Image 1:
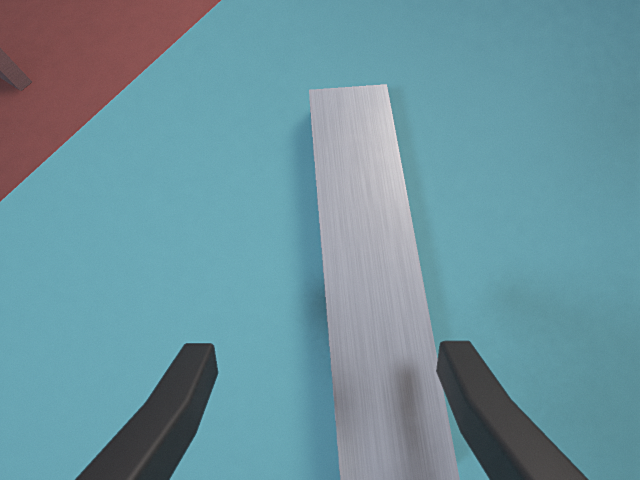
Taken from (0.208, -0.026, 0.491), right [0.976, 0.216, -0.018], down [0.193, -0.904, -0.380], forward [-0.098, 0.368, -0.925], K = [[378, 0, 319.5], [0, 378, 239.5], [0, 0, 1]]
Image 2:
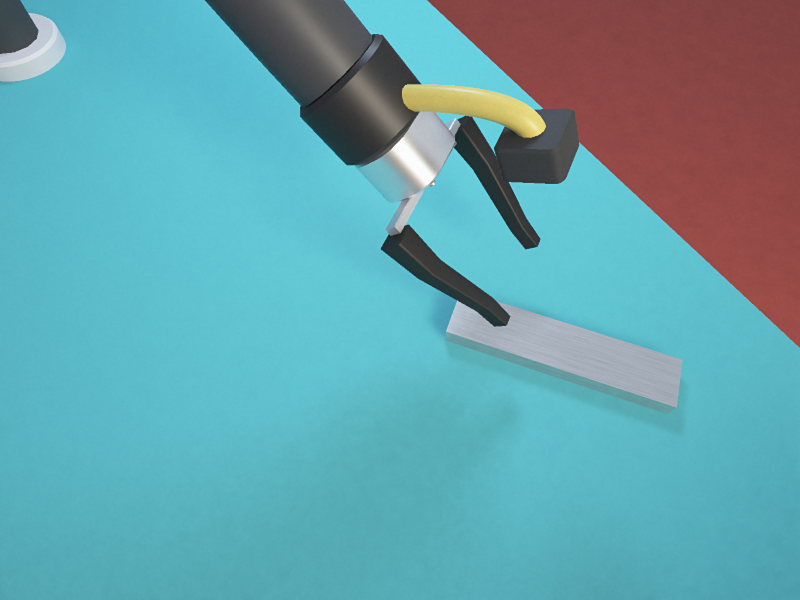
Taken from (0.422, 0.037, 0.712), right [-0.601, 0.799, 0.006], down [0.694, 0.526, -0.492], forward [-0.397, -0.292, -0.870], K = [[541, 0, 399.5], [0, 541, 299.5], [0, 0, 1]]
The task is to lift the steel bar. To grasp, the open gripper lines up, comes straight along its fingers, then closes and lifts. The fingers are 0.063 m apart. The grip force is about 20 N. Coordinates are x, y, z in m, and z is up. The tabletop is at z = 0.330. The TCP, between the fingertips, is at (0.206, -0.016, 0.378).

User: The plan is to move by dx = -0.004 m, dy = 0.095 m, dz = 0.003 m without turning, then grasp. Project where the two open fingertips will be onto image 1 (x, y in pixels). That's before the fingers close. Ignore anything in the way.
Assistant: (285, 95) and (455, 91)

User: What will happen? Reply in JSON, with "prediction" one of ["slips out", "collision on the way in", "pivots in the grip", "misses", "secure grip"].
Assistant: {"prediction": "misses"}
